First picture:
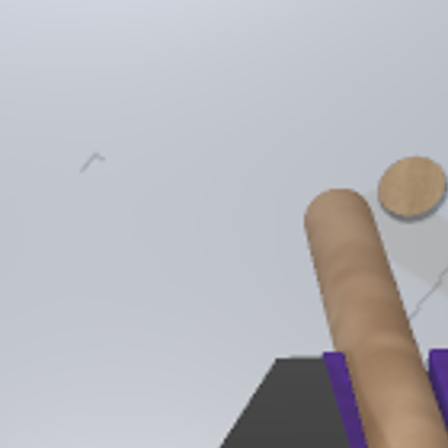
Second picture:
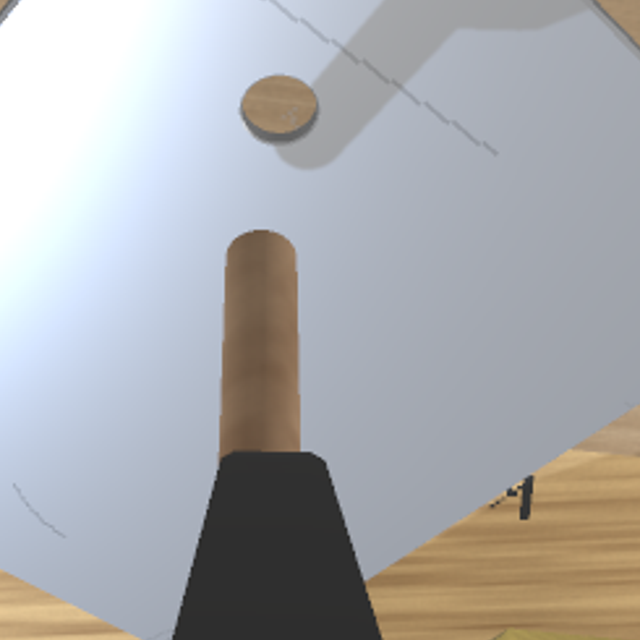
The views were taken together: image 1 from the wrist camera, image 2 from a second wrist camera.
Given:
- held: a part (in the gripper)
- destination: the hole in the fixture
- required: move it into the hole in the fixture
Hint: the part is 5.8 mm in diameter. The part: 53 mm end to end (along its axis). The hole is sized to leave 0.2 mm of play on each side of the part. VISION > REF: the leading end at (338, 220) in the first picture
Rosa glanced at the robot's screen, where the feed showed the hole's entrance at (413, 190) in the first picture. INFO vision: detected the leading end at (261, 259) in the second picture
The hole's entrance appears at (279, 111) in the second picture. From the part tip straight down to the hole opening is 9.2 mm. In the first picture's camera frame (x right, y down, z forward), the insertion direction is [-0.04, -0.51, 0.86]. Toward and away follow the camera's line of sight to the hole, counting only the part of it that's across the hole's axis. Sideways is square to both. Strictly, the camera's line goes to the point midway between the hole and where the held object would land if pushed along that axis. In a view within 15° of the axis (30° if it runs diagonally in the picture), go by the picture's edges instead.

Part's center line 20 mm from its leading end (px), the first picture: (368, 325)
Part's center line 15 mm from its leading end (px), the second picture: (260, 386)
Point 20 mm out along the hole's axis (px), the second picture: (280, 265)
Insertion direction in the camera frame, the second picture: [0.00, -0.75, 0.66]
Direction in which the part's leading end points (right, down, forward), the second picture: [0.00, -0.75, 0.66]
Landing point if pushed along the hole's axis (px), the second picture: (261, 192)
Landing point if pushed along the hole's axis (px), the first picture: (326, 180)
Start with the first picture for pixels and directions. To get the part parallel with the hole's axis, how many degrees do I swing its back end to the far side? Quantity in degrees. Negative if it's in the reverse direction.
0.0
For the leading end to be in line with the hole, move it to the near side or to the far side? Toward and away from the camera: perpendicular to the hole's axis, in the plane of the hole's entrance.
Far side
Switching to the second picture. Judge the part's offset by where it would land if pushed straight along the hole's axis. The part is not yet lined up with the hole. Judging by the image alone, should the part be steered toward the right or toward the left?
Toward the right
